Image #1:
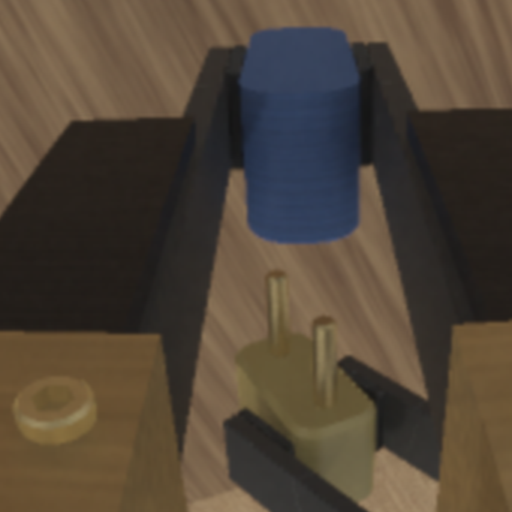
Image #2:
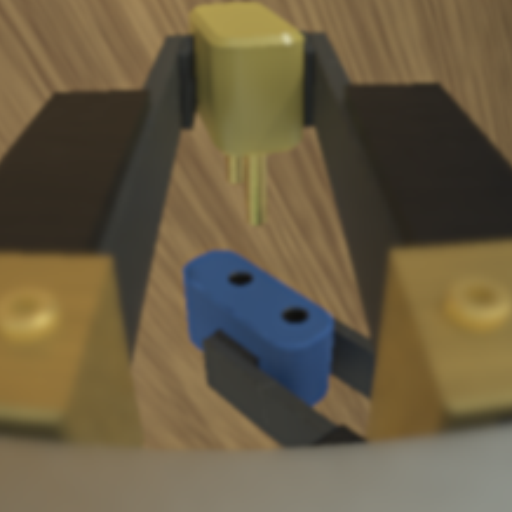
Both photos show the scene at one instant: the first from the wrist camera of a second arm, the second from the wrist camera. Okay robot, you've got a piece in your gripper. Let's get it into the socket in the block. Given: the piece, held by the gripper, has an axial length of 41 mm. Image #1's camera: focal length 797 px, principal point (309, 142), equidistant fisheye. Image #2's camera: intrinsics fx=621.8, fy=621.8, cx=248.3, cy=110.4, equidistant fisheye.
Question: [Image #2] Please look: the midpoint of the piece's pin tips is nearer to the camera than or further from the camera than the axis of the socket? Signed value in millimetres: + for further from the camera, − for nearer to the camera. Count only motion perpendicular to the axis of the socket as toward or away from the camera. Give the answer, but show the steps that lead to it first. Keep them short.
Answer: Image #2: leading end at (245, 200), socket at (266, 296)
Image #1: leading end at (298, 296), socket at (294, 194)
Let g be the gap along the axis, d the offset away from image #2's camera, and s the offset to the right in image #2
s ≈ -4.3 mm
In image #2 it looks 21.1 mm out along the axis: 0.78 g + 0.62 d + 0.01 s = 21.1
In image #1 it looks 18.5 mm out along the axis: 0.92 g - 0.31 d + 0.26 s = 18.5
Solving: g = 23.0 mm, d = 5.1 mm
Final answer: 5.1

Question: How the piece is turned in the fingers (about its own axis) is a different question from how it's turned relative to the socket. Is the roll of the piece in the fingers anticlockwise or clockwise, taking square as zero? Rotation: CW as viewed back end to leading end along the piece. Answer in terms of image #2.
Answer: anticlockwise

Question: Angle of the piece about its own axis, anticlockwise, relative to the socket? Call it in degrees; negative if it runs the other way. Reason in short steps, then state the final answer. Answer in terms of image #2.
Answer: Across its leading end, its midline runs from (236, 201) to (254, 199)
Matched to the socket, that would run from (238, 203) to (252, 197)
So it's rolled about 26° clockwise
Final answer: -26

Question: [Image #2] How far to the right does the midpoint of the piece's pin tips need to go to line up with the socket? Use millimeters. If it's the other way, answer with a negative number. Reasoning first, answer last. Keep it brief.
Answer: Leading end at (245, 200), socket at (266, 296)
Gap along the axis ≈ 23.0 mm
Pushed straight in, it lands at (248, 283)
Its miss has a component of 18.3 px to the left
Scale that way ≈ 4.25 px/mm
Offset = 18.3 / 4.25 = 4.3 mm
Final answer: 4.3
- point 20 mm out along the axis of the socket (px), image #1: (298, 300)
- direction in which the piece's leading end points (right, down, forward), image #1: [-0.02, -0.94, -0.34]
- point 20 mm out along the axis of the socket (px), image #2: (266, 223)
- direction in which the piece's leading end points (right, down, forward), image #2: [0.02, 0.93, 0.36]
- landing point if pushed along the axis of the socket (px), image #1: (294, 178)
